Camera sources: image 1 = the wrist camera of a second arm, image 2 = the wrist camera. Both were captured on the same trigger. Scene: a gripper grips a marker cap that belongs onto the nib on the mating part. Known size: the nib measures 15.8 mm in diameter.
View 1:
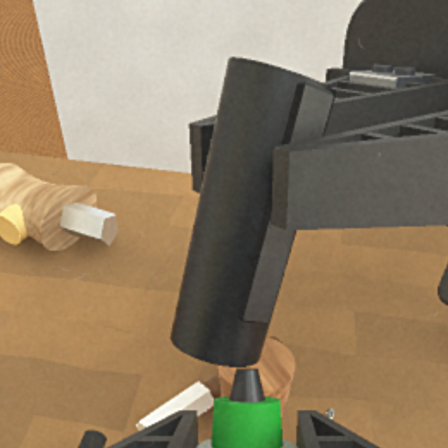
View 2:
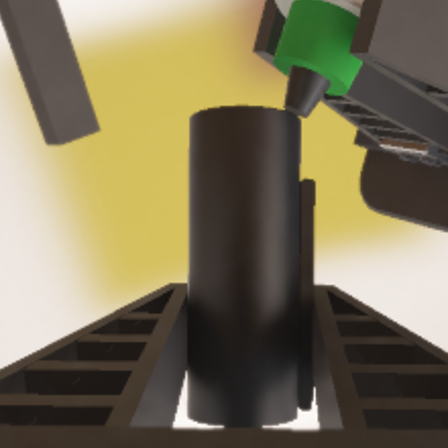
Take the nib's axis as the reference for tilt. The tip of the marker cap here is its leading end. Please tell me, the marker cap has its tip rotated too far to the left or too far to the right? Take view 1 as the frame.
Too far to the left.

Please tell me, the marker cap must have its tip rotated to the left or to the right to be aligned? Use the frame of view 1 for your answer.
To the right.

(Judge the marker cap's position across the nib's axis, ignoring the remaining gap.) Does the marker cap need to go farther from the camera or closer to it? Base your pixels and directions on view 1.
Closer to the camera, by 4.8 mm.

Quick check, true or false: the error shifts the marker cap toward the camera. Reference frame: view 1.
False

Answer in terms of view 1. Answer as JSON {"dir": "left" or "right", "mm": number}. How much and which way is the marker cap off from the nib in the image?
{"dir": "left", "mm": 6.9}

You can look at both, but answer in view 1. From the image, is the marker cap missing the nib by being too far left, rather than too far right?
Yes

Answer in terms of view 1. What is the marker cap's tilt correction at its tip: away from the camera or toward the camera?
The tip needs 17° toward the camera.

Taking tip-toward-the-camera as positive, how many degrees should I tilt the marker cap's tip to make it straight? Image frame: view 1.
17 degrees
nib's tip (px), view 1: [247, 368]
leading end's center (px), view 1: [215, 348]
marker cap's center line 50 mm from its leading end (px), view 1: [277, 97]
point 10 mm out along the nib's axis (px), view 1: [247, 321]
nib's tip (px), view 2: [295, 112]
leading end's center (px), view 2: [245, 119]
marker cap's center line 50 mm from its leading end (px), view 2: [242, 395]
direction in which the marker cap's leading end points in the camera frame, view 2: [0.01, -1.00, -0.01]
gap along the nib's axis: 4.1 mm
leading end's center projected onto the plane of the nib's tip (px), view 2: [254, 98]
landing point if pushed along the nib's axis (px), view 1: [215, 367]

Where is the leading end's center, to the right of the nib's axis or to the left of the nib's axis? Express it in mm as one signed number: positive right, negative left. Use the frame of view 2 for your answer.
-7.8

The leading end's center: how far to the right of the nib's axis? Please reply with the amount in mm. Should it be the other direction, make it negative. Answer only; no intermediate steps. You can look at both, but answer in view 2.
-7.8
